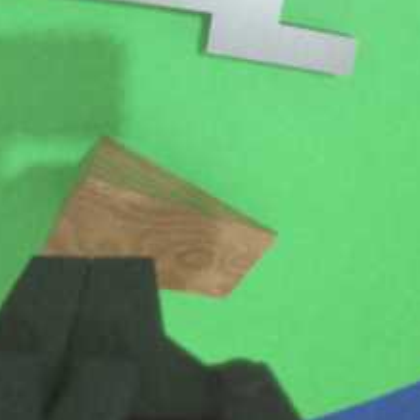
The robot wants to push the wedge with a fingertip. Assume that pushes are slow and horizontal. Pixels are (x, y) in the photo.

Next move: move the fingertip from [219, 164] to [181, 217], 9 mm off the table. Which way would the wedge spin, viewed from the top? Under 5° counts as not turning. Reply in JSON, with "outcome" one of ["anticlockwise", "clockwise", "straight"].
{"outcome": "clockwise"}
